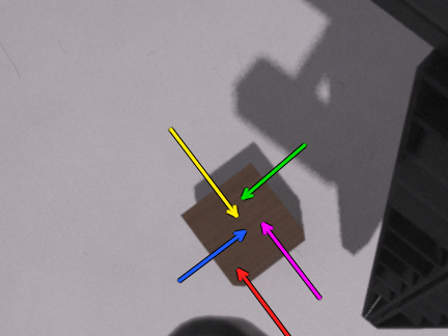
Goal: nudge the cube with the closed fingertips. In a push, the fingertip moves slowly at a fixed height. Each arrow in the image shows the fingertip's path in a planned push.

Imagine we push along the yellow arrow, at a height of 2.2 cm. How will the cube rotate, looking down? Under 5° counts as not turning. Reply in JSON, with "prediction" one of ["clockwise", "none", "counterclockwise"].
{"prediction": "none"}
